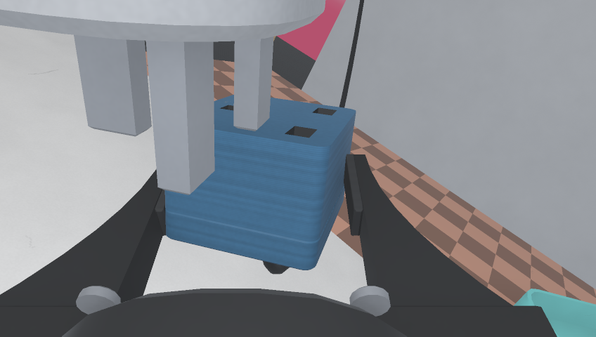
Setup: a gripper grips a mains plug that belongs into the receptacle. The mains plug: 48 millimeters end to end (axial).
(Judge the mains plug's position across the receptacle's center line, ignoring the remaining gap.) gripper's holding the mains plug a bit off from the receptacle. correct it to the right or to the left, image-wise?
to the right
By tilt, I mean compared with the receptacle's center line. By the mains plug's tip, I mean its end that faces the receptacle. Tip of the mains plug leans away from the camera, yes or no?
Yes
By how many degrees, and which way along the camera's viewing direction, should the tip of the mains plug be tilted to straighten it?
6° toward the camera
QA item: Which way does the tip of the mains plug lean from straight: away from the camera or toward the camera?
The tip leans 6° away from the camera.
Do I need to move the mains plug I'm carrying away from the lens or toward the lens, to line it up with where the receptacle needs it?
I need to move it away from the lens.
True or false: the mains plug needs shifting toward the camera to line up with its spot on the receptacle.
False
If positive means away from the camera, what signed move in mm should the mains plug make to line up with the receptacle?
+28 mm
